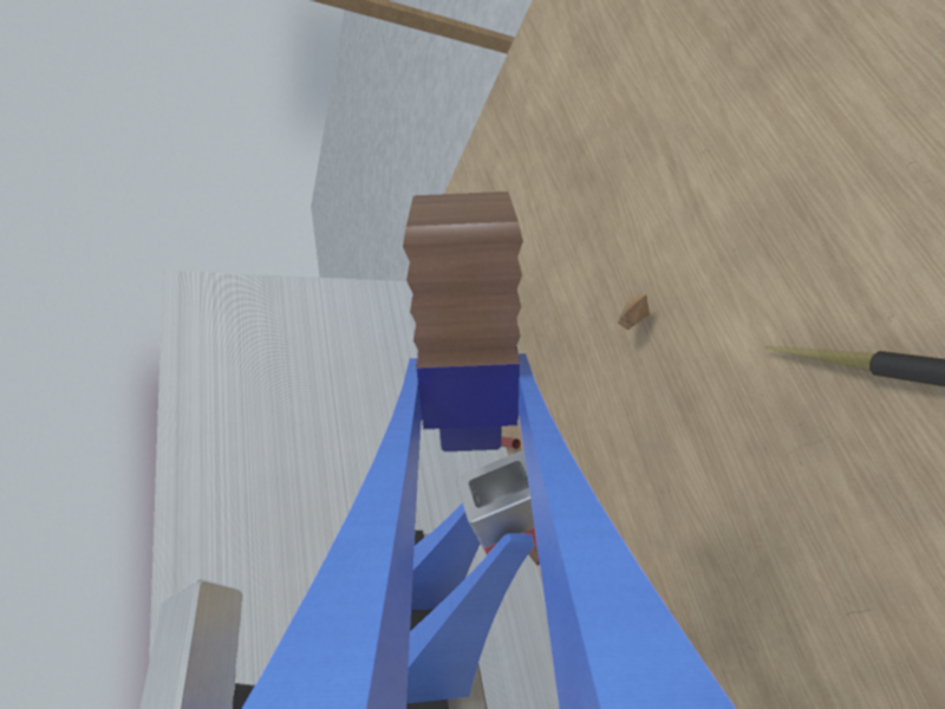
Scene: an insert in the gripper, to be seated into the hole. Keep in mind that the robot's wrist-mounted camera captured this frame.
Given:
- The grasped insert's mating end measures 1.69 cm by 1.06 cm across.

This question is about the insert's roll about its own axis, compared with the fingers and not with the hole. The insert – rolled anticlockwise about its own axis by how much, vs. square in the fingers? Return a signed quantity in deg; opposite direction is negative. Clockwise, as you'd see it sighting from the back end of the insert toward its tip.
0.0
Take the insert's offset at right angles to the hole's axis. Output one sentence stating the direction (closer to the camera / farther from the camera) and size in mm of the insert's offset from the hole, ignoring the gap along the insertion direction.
The insert is 4 mm farther from the camera.
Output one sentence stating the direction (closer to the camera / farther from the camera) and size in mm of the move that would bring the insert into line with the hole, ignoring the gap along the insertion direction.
Move it 4 mm closer to the camera.
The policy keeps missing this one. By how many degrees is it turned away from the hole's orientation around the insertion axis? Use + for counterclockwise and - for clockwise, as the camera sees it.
-12.4°
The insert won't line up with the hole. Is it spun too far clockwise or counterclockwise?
It's spun 12.4° too far clockwise.
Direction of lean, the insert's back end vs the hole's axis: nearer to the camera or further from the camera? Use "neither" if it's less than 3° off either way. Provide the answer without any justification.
neither
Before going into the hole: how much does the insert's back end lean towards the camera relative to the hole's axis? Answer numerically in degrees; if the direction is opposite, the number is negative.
-0.9
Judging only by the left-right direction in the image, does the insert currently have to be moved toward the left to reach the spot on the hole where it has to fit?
No
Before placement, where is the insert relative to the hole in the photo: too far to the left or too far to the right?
It's too far to the left.
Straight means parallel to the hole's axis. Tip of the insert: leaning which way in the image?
Left
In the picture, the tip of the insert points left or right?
left
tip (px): [471, 438]
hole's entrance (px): [498, 483]
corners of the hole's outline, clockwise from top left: [467, 481], [519, 459], [532, 486], [476, 509]
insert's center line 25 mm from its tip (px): [467, 364]
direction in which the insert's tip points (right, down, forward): [0.04, 0.83, 0.56]
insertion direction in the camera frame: [0.30, 0.74, 0.60]
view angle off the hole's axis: 38.9°
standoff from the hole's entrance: 0.018 m
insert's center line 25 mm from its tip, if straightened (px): [441, 373]
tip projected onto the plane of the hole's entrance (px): [488, 476]
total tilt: 16.1°
